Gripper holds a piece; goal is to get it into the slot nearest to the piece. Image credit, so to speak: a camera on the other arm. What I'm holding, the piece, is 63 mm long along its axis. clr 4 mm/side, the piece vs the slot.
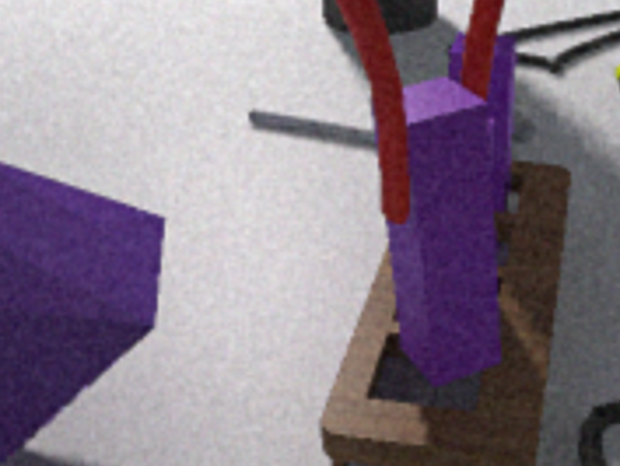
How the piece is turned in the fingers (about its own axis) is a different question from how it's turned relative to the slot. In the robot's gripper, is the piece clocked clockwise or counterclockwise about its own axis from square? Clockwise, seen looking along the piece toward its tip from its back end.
clockwise

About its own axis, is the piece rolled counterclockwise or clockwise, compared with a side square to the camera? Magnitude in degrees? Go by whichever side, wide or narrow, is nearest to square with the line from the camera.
counterclockwise, 24°

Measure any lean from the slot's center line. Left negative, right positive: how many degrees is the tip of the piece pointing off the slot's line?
5°

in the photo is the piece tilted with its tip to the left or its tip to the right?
right

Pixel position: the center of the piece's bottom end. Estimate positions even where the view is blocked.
[450, 355]

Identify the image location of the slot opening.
[429, 369]

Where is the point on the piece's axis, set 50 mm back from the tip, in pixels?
[433, 159]

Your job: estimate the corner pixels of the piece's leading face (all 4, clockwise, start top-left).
[401, 348], [465, 325], [500, 362], [434, 388]

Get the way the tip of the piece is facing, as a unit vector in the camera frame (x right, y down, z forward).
[0.11, 0.70, 0.70]

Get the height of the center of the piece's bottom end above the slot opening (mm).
4.0 mm

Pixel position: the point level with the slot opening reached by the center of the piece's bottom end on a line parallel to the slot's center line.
[450, 368]
